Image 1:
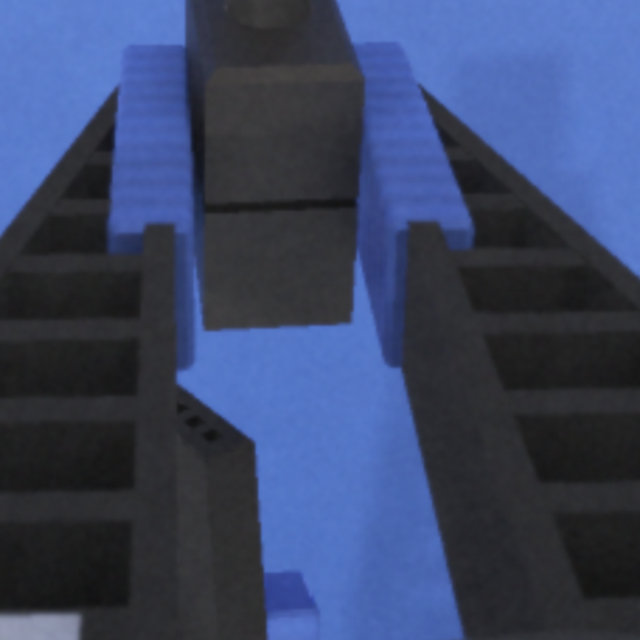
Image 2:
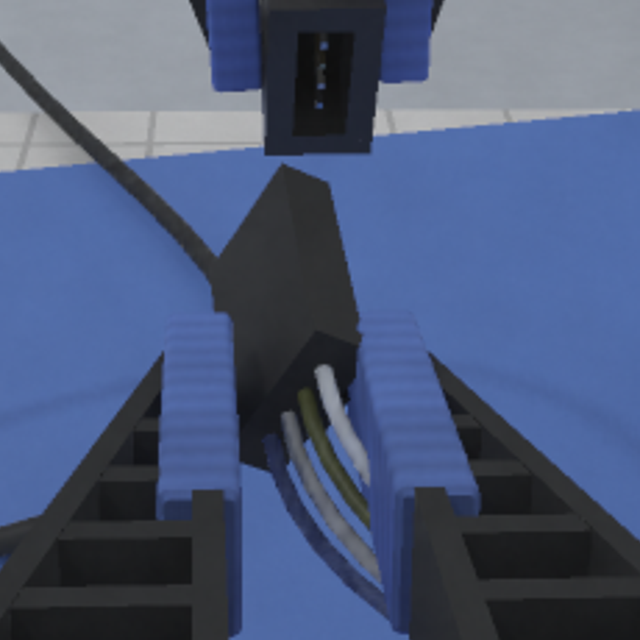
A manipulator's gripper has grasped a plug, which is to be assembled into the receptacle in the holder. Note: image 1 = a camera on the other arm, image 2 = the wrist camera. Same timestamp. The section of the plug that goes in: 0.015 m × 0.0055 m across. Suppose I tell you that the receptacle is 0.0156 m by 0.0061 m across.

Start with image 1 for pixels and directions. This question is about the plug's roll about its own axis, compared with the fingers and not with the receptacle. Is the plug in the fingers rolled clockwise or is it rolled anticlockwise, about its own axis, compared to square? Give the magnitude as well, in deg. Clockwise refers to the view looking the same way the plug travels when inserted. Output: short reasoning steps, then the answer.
Across its tip, its midline runs from (161, 425) to (210, 405)
Square in the fingers, that would run from (157, 417) to (214, 412)
So it's rolled about 29° clockwise
Final answer: 29 deg clockwise
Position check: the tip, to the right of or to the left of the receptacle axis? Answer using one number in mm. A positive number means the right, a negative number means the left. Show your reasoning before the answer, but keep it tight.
Tip at (186, 415), receptacle at (262, 248)
Gap along the axis ≈ 19.5 mm
Pushed straight in, it lands at (186, 243)
Its miss has a component of 76.6 px to the left
Scale that way ≈ 11.17 px/mm
Offset = 76.6 / 11.17 = 6.9 mm
Final answer: -6.9
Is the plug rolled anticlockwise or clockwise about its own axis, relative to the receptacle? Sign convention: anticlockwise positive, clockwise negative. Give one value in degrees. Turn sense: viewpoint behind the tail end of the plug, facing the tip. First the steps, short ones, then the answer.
Across its tip, its midline runs from (161, 425) to (210, 405)
Matched to the receptacle, that would run from (157, 417) to (214, 412)
So it's rolled about 29° clockwise
Final answer: -29
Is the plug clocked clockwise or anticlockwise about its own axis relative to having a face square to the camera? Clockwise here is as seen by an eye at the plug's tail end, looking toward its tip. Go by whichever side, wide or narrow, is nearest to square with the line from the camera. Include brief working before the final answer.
Across its tip, its midline runs from (161, 425) to (210, 405)
Square to the camera, that would run from (157, 417) to (214, 412)
So it's rolled about 30° clockwise
Final answer: Clockwise
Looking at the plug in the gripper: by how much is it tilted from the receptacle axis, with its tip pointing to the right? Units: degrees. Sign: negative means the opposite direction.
-4
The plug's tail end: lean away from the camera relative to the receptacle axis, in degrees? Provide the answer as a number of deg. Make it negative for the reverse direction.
-11
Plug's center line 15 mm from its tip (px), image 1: (196, 554)
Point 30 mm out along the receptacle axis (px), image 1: (256, 506)
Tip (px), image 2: (267, 225)
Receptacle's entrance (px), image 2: (322, 85)
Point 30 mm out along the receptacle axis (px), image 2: (342, 296)
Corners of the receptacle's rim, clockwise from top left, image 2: (298, 31), (354, 31), (345, 135), (292, 135)
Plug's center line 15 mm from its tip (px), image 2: (283, 322)
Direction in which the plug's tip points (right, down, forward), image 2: [-0.08, -0.58, 0.81]
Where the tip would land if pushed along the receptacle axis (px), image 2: (261, 94)
